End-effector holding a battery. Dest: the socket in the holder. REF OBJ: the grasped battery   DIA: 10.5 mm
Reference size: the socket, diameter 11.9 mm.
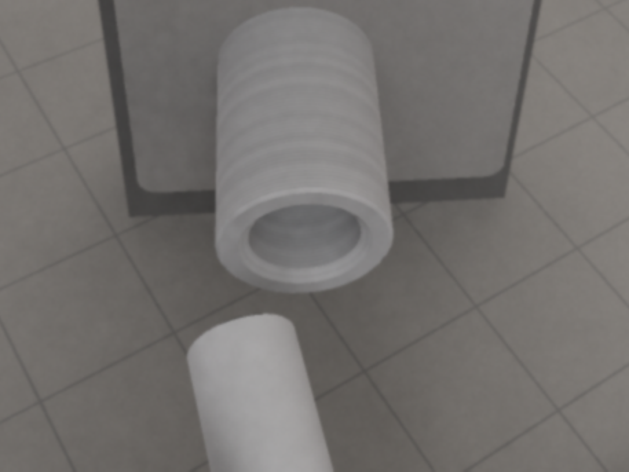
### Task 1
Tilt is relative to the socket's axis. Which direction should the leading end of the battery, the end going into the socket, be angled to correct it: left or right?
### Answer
right
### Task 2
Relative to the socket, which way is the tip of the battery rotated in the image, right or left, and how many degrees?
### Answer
Left, 12 degrees
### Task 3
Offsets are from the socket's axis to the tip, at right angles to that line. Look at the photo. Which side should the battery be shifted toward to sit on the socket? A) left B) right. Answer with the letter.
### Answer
B
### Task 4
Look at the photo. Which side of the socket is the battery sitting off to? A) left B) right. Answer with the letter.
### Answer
A
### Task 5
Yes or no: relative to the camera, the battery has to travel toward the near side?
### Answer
No
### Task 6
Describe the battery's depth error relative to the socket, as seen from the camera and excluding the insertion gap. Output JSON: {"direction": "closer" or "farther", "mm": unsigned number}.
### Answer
{"direction": "closer", "mm": 0.9}
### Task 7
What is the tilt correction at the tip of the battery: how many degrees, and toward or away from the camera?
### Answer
4° away from the camera
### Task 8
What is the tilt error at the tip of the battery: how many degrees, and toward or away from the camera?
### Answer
4° toward the camera
